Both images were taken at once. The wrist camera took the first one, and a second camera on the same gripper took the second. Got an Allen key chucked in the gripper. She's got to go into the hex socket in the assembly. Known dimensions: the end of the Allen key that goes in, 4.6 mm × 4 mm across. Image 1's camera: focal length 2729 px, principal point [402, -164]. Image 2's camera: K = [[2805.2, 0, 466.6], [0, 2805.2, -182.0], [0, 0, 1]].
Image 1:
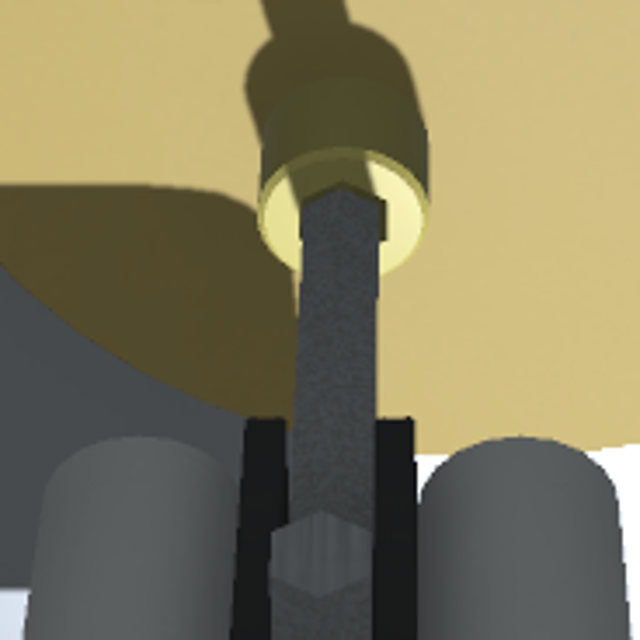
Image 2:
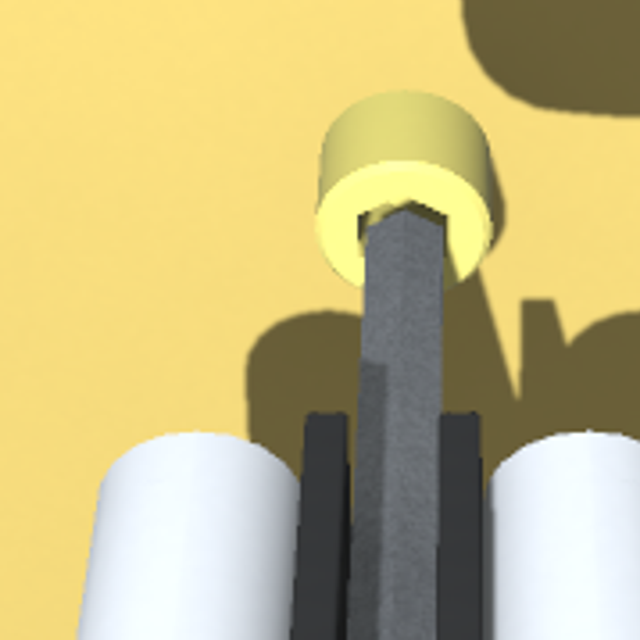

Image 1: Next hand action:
It's lined up and straight, so push it straight in.

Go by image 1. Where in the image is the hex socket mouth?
[343, 220]

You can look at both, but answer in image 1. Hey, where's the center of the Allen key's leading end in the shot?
[341, 219]

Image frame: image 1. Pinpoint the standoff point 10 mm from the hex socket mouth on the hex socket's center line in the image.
[339, 348]

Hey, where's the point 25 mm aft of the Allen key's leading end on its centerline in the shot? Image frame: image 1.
[331, 571]

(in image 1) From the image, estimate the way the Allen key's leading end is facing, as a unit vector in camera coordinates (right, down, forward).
[0.00, -0.52, 0.85]

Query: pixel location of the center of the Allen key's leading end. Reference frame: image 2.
[405, 240]

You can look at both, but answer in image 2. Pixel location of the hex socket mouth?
[403, 235]

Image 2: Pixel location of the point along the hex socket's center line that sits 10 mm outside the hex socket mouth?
[399, 364]

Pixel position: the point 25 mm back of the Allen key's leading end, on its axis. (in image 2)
[394, 599]

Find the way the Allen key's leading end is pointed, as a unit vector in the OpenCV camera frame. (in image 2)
[0.00, -0.52, 0.86]

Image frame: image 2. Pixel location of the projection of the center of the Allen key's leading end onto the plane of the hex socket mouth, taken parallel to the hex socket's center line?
[405, 238]

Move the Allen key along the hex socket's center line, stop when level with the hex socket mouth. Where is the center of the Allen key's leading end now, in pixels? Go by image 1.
[341, 217]
